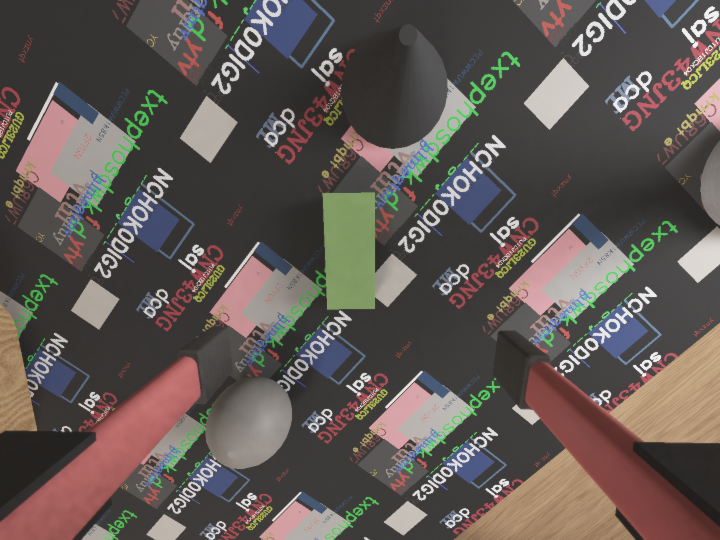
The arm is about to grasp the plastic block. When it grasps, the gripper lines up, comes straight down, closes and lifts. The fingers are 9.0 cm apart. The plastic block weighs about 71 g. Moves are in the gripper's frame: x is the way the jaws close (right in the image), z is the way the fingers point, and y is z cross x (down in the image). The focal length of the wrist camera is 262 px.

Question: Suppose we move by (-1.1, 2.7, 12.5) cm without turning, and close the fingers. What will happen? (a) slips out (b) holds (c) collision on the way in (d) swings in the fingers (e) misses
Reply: b

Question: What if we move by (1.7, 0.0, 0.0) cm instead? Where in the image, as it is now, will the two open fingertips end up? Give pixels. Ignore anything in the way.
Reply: (281, 350) and (545, 353)

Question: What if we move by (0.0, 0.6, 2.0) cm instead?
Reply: (256, 338) and (469, 341)

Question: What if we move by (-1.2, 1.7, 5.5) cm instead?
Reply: (261, 327) and (420, 330)
